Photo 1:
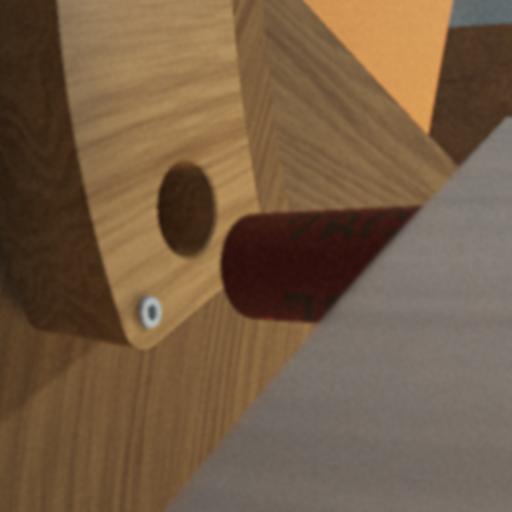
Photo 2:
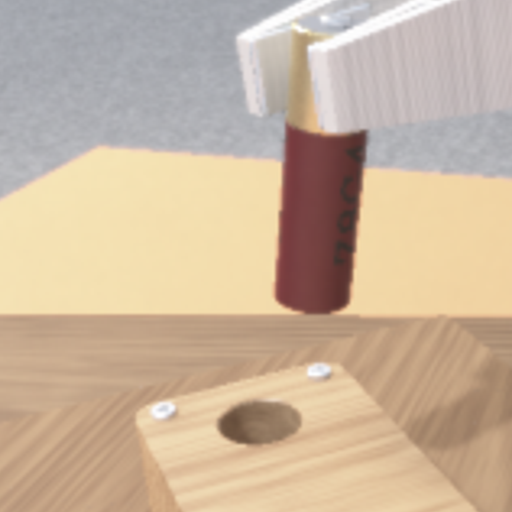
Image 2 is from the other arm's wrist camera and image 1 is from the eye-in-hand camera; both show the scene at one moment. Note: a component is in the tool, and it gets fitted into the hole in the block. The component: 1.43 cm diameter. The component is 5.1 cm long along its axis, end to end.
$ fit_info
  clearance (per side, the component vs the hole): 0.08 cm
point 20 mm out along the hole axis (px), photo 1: (289, 207)
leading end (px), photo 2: (312, 298)
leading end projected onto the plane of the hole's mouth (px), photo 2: (319, 394)
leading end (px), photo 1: (253, 266)
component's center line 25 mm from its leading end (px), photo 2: (323, 170)
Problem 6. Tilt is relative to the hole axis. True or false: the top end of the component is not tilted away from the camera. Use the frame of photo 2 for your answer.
True
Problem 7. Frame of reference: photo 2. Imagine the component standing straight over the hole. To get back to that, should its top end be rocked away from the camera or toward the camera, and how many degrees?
Away from the camera, 1.9 degrees.
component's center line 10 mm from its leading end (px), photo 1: (311, 266)
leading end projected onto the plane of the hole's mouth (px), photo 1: (144, 261)
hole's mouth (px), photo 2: (260, 420)
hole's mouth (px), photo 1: (189, 208)
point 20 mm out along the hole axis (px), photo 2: (250, 325)
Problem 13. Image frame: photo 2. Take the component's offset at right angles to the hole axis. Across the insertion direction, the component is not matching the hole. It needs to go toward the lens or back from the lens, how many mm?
Toward the lens, 7.8 mm.
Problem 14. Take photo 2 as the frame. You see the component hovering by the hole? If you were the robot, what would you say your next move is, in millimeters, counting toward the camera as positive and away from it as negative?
+7.8 mm
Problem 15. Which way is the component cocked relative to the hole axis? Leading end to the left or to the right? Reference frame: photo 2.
left
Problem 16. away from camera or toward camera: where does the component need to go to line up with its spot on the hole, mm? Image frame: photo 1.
away from camera, 11.2 mm
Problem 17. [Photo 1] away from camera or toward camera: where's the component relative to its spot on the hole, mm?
toward camera, 11.2 mm
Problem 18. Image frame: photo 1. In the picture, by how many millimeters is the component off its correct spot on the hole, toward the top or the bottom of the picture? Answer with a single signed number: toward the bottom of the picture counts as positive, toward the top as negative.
+8.4 mm
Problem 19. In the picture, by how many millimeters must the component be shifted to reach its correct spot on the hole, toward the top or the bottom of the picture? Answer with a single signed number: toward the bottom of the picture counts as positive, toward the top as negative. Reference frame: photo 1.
-8.4 mm
